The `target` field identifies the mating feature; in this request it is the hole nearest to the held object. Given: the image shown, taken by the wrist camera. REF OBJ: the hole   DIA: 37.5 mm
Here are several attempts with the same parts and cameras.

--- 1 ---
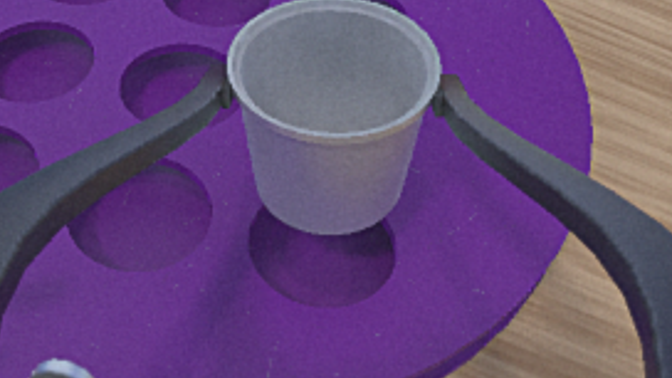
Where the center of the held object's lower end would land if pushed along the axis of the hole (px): (319, 224)

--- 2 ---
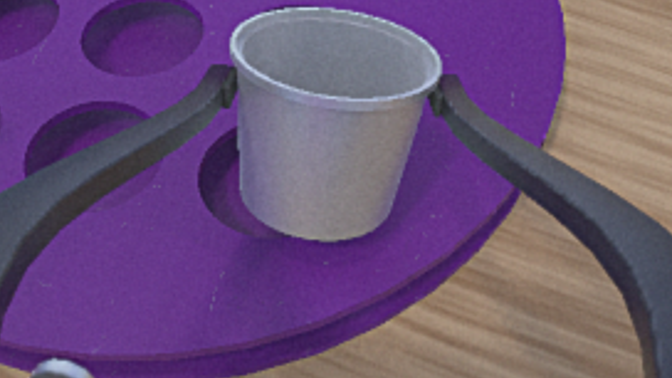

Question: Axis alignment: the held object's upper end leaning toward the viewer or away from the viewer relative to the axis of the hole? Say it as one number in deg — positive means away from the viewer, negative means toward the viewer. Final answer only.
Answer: 18
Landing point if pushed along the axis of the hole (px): (315, 215)

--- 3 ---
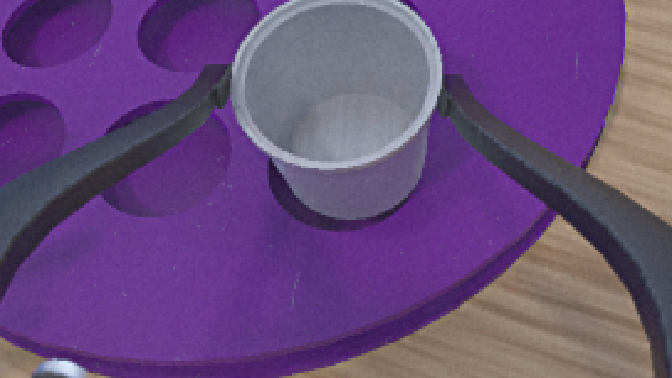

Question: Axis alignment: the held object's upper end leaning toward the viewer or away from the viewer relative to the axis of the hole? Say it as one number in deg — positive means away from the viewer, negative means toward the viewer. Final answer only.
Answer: -8
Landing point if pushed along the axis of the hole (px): (354, 164)

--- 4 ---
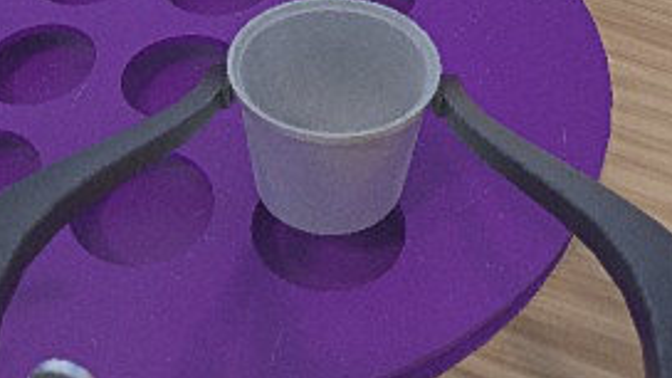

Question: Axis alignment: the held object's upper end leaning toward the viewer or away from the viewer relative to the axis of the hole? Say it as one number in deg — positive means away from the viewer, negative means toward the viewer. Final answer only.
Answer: 1
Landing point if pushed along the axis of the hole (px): (328, 205)

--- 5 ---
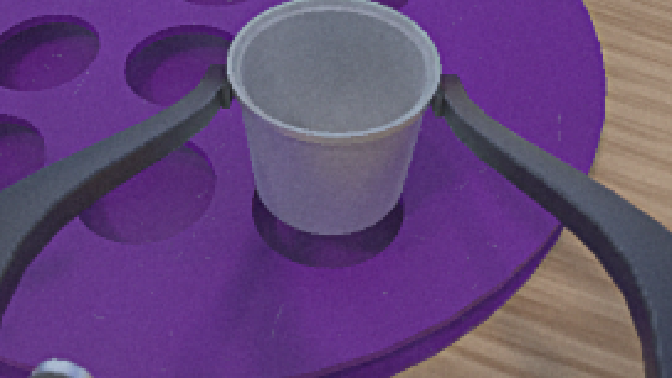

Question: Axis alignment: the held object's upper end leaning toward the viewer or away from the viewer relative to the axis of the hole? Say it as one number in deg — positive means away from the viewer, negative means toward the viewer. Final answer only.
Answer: 0
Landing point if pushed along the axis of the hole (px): (328, 205)

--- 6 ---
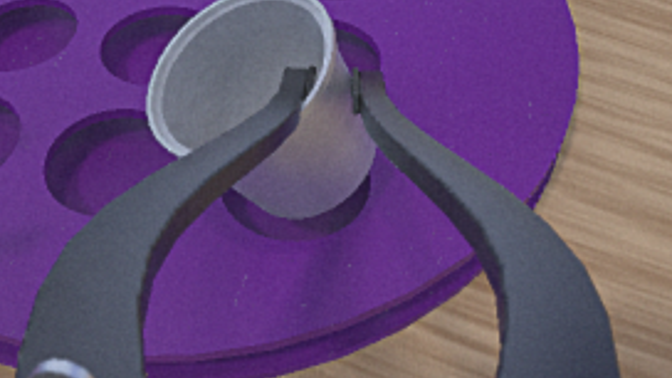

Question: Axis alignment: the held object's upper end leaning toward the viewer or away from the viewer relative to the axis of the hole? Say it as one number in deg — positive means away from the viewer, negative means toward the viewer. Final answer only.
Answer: -10
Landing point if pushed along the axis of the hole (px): (308, 180)

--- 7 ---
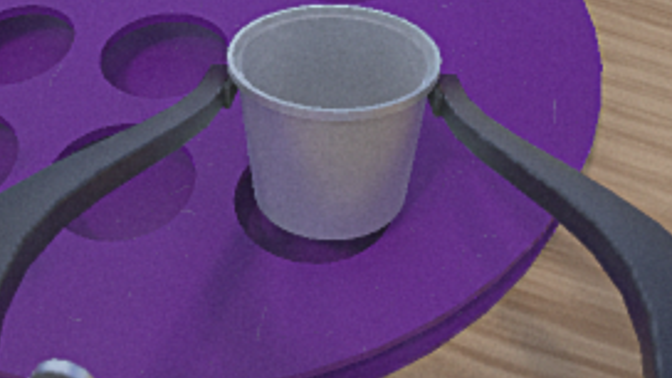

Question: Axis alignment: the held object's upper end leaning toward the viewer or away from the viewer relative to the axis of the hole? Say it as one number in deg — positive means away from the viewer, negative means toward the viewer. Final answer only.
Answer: 10
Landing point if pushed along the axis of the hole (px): (329, 197)

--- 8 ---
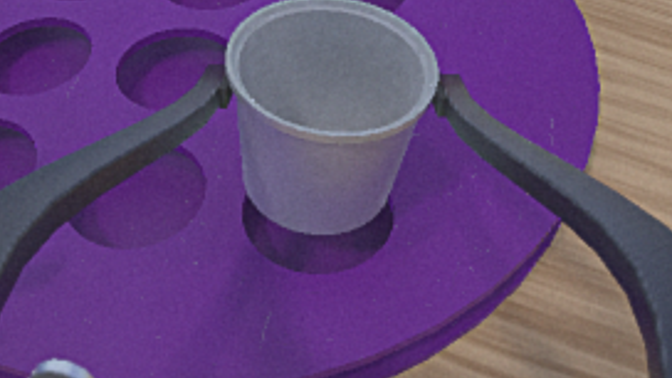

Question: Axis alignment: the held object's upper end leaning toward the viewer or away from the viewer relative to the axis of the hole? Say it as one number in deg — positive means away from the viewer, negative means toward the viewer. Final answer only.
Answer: 0
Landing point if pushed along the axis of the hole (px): (316, 206)
